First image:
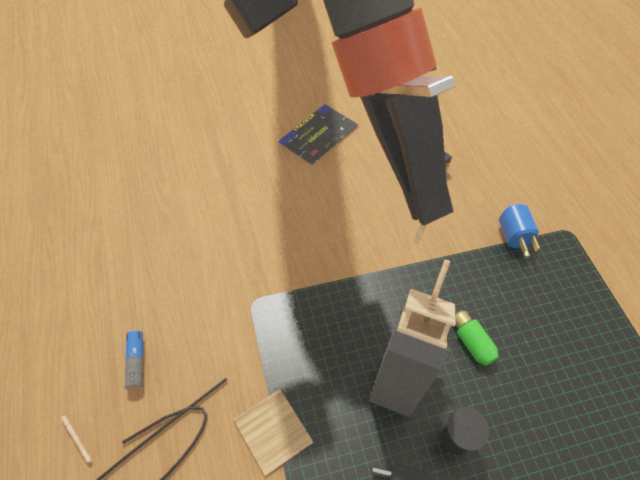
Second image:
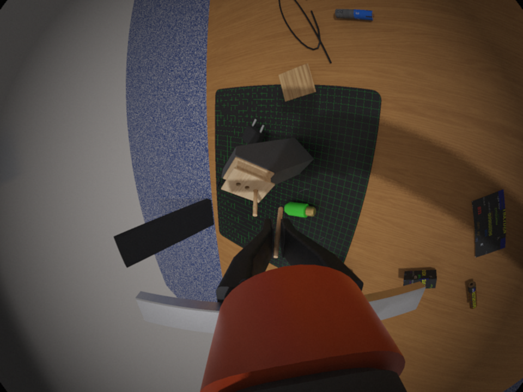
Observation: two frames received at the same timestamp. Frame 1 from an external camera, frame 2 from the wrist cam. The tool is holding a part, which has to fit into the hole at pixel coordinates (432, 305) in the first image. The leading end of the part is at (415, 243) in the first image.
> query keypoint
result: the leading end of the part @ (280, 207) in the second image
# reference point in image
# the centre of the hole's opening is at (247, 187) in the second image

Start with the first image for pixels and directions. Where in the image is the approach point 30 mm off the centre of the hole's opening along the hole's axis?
(447, 264)
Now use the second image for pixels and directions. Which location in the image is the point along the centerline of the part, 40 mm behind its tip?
(276, 249)
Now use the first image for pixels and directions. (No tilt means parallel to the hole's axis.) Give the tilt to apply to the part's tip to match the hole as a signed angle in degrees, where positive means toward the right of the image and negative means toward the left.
+5°
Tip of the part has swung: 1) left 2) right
1
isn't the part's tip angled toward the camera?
no
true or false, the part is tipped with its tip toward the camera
false
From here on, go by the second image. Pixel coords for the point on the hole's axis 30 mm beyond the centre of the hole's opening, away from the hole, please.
(245, 211)
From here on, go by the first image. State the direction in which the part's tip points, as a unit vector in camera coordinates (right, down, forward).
[-0.32, 0.88, 0.35]
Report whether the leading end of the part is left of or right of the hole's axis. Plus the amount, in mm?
Left, 25.0 mm
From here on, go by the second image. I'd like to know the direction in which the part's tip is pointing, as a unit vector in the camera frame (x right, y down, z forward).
[0.14, -0.76, 0.63]
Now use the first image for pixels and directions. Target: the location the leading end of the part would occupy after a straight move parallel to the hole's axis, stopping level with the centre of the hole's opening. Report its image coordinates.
(401, 285)
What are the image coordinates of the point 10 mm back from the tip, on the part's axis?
(420, 231)
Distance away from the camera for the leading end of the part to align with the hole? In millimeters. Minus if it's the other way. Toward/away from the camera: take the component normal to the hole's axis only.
-21.5
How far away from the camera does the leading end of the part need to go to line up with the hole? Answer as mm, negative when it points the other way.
-21.5
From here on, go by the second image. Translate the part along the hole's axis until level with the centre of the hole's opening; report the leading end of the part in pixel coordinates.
(278, 180)
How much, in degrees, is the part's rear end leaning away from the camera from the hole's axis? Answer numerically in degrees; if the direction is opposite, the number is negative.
1
